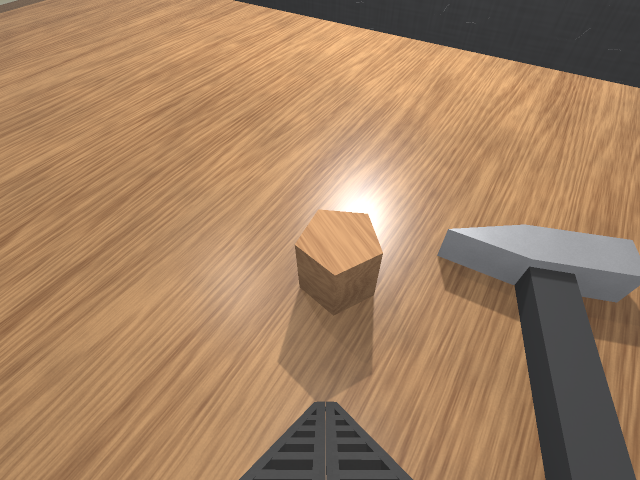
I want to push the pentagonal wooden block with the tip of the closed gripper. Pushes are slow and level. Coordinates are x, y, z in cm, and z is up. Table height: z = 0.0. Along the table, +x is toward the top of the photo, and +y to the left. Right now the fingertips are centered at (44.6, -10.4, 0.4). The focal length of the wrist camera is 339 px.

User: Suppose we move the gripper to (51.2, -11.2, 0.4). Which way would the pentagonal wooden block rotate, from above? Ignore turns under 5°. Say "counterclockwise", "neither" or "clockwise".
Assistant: neither
